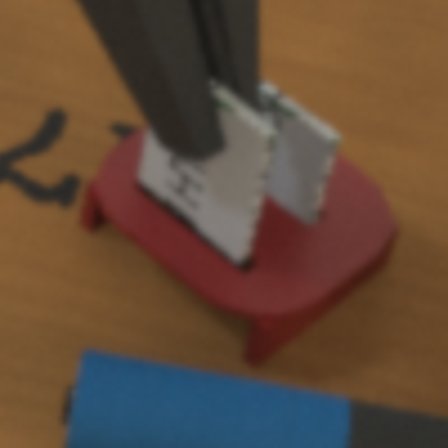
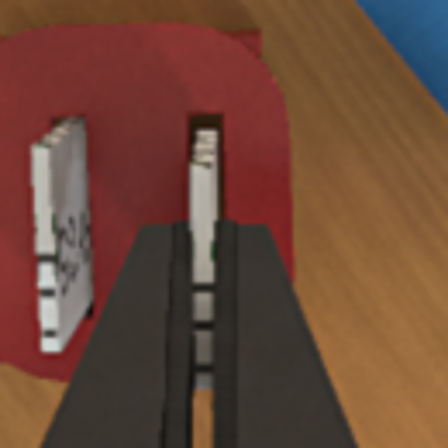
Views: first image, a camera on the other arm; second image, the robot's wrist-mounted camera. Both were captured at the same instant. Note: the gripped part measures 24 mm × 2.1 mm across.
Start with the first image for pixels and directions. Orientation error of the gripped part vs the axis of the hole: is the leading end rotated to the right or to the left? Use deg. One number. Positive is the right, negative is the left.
+1
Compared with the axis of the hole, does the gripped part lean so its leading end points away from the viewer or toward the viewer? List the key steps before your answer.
Leading end at (192, 218)
30 mm back along its center line: (216, 99)
If it were straight, that would be at (221, 92)
The difference has a component of 6.9 px toward the viewer
At about 4.32 px/mm, that's 6.9 / 4.32 = 1.6 mm
Its rear end leans asin(1.6 / 30) = 3° that way, so its leading end points away from the viewer
Answer: away
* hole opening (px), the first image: (196, 222)
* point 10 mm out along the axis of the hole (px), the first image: (205, 182)
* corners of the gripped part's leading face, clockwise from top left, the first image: (138, 179), (147, 173), (247, 258), (239, 264)
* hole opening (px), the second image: (208, 217)
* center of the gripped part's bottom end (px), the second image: (209, 225)
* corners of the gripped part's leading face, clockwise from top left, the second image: (199, 130), (216, 130), (218, 318), (201, 318)
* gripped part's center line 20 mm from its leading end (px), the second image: (205, 257)
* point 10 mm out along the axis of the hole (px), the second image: (202, 233)
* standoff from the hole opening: 0.4 mm
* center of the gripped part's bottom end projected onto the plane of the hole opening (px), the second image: (209, 224)
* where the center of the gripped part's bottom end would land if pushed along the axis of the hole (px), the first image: (192, 219)
